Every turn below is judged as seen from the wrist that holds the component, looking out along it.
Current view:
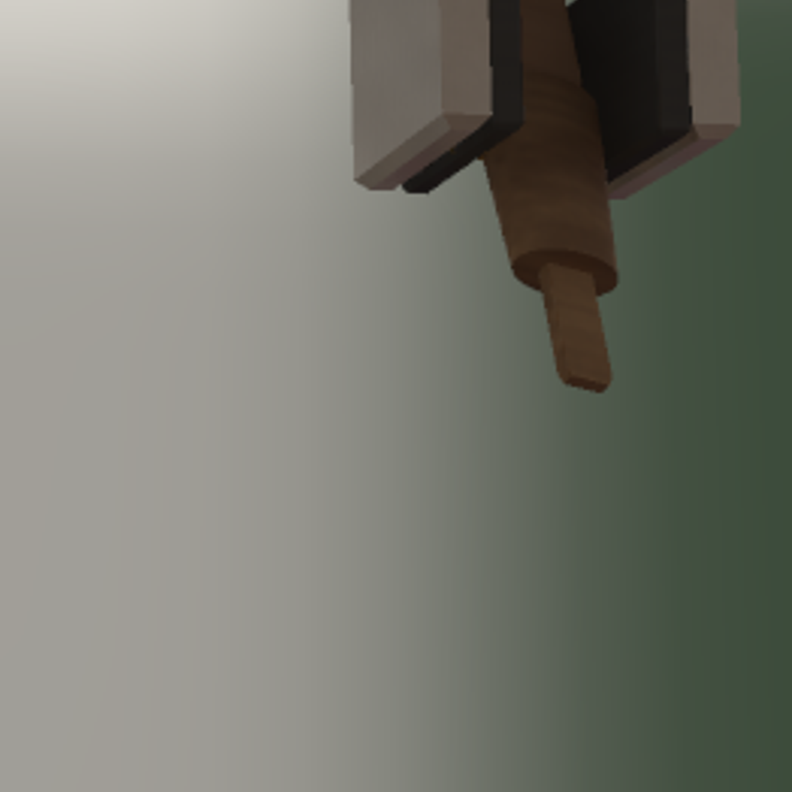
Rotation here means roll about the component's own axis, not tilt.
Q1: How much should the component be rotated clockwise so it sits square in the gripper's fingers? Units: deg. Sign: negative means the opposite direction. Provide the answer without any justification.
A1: 15
